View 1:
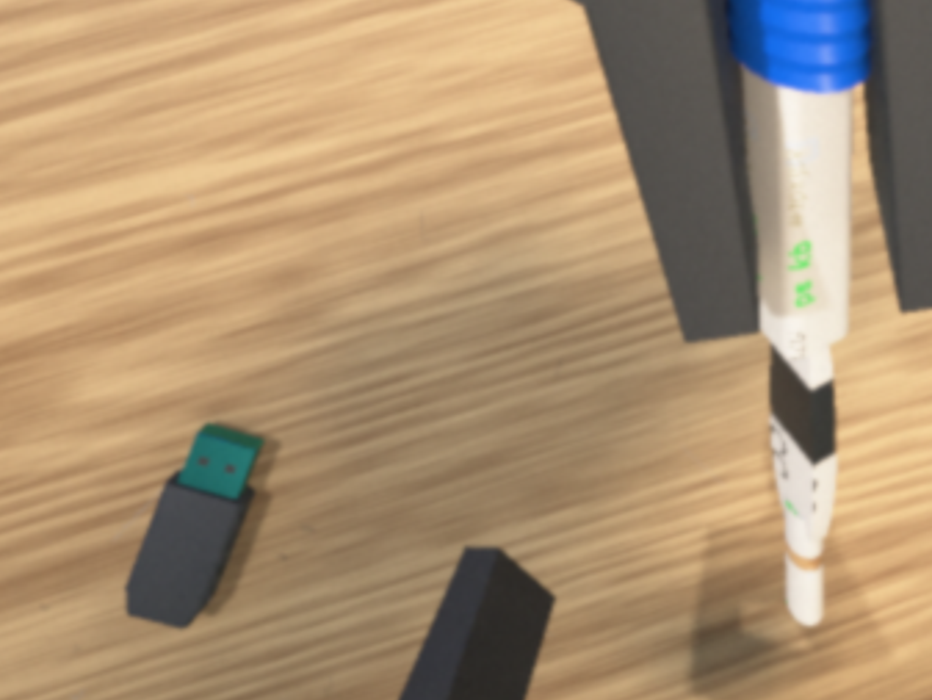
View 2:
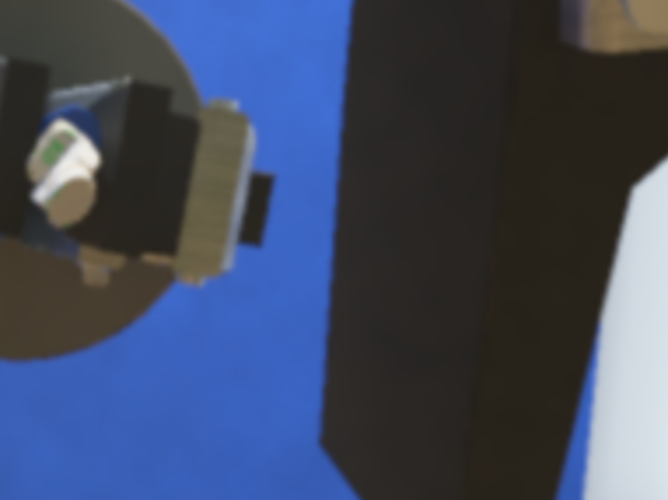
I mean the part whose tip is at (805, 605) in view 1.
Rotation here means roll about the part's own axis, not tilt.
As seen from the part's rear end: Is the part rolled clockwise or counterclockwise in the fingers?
Counterclockwise
